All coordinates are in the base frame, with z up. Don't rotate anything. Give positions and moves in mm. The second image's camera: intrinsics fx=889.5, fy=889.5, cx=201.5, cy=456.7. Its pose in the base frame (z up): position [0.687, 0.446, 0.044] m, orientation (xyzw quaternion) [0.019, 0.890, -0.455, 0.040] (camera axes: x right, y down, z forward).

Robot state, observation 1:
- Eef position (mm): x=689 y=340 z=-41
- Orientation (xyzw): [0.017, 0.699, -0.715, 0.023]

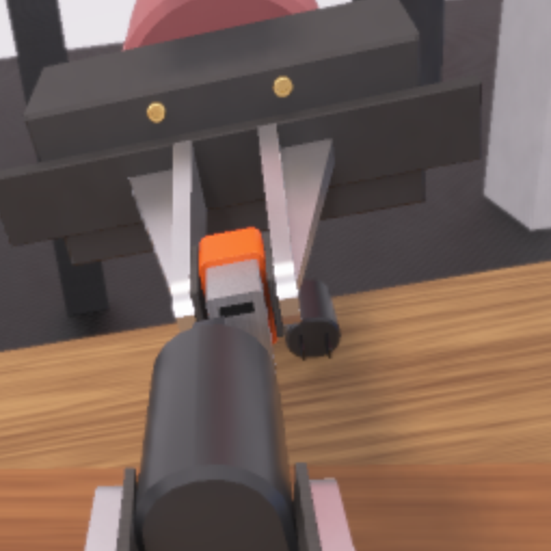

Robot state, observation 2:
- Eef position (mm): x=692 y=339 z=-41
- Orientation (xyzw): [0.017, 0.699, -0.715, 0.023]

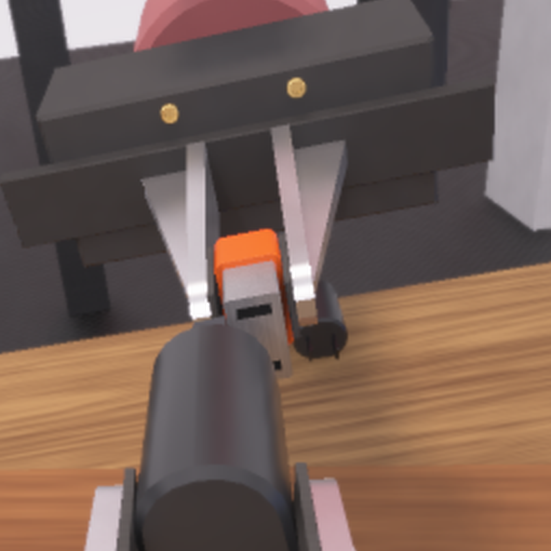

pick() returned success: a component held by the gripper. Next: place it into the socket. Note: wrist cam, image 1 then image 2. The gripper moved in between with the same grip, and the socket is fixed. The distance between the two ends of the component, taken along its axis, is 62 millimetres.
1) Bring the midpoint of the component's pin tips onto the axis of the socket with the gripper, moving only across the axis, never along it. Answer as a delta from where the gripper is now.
x=-9 y=0 z=0
